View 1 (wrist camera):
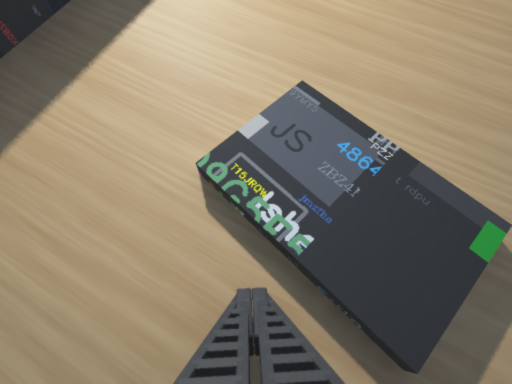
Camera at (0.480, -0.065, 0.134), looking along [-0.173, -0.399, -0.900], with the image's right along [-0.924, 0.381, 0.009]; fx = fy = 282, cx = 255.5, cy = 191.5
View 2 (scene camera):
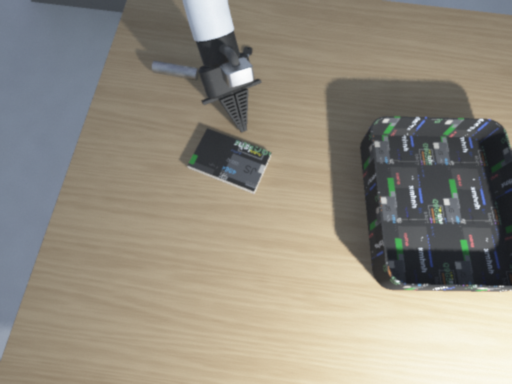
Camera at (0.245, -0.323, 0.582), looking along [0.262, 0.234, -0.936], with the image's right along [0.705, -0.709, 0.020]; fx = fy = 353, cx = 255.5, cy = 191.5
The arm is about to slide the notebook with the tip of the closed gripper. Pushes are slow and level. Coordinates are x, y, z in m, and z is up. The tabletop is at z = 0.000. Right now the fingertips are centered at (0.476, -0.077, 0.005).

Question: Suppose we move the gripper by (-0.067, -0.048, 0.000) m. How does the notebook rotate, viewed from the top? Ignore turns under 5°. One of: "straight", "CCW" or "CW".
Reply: CW

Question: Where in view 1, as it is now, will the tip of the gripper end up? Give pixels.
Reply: (333, 159)

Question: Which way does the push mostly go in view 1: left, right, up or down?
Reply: up

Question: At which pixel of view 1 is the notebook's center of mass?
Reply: (343, 197)
